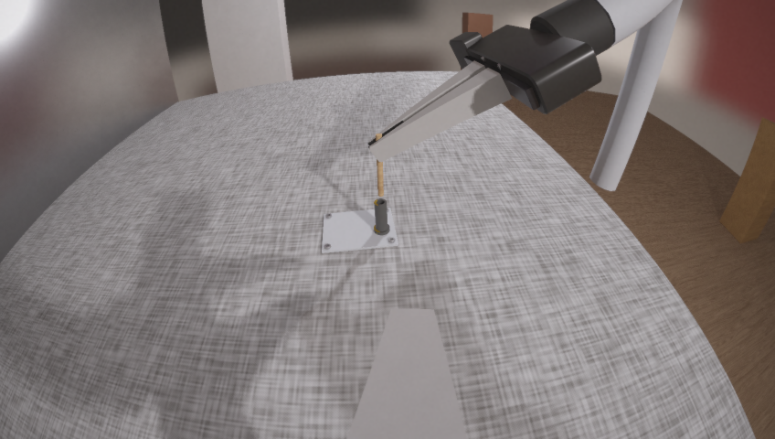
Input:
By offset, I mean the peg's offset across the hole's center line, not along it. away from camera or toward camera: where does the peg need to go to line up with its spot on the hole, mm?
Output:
toward camera, 3.9 mm
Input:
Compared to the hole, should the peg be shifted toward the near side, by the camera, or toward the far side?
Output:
Toward the near side, 3.9 mm.
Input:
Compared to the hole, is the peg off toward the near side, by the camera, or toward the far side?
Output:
Toward the far side, 3.9 mm.
